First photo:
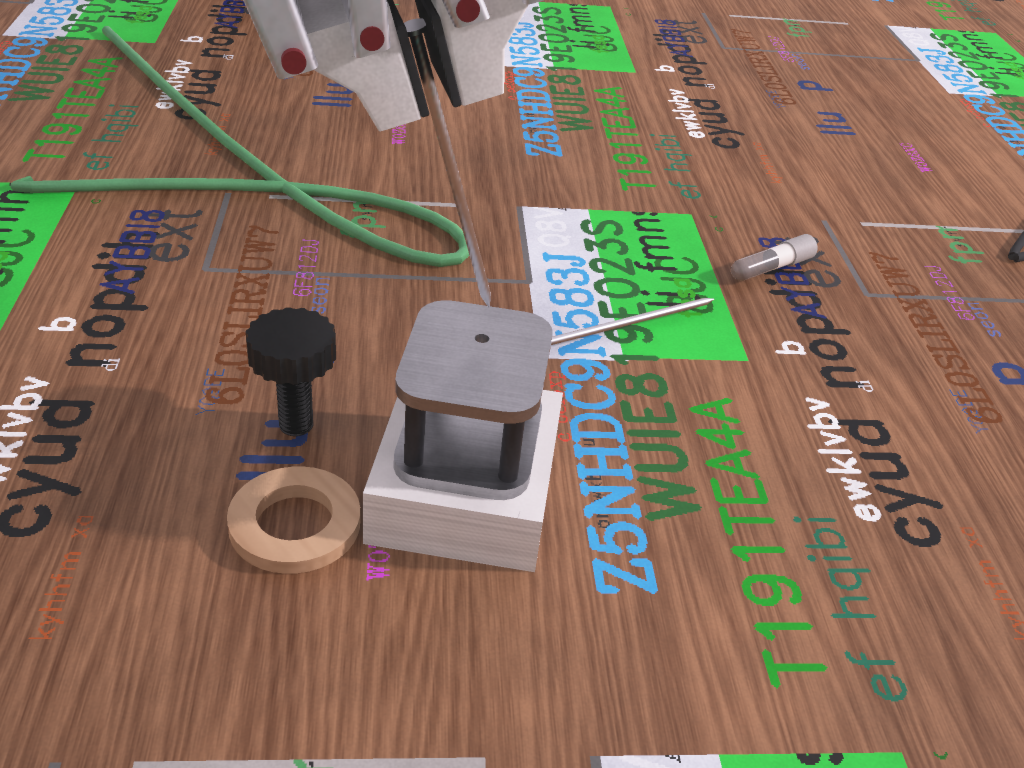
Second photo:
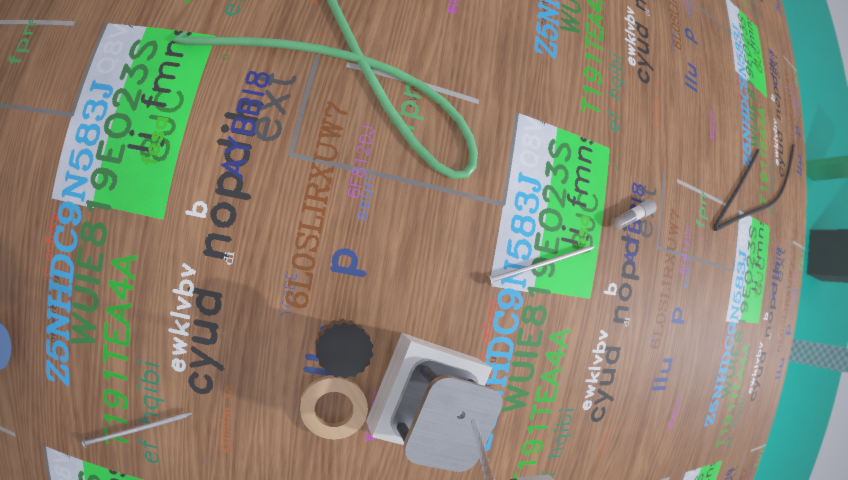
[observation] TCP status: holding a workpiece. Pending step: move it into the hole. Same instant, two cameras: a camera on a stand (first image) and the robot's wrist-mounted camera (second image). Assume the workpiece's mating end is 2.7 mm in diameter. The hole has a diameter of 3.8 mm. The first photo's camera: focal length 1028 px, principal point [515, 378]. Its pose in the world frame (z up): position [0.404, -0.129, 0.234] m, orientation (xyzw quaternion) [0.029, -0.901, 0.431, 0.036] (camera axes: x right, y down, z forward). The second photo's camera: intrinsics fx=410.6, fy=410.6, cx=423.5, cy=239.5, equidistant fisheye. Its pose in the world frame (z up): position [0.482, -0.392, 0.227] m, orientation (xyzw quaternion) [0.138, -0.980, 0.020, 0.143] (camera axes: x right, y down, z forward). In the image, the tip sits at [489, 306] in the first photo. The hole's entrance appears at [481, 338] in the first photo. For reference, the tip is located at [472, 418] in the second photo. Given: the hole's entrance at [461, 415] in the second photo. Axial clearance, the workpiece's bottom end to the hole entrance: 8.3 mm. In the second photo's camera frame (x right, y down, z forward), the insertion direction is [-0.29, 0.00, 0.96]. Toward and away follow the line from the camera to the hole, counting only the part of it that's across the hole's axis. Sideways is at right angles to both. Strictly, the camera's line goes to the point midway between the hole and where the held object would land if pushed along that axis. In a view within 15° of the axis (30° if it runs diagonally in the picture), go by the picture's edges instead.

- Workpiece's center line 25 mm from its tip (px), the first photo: [467, 225]
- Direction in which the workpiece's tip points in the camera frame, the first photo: [0.19, 0.72, 0.67]
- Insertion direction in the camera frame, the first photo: [-0.09, 0.77, 0.63]
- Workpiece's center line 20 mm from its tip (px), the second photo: [479, 440]
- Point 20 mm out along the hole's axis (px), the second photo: [480, 435]
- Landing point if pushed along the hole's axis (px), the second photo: [465, 410]
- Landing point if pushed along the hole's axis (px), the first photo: [486, 333]

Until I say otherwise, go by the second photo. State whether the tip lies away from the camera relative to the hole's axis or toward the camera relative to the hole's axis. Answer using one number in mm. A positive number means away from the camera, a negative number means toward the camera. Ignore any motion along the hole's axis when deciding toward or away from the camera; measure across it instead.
-0.3

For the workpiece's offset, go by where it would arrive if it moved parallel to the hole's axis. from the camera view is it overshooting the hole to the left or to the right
to the right

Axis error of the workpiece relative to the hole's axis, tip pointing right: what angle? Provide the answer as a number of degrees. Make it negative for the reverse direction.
12.6

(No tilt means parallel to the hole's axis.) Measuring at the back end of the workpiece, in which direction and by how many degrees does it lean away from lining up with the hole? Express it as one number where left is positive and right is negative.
+12.6°
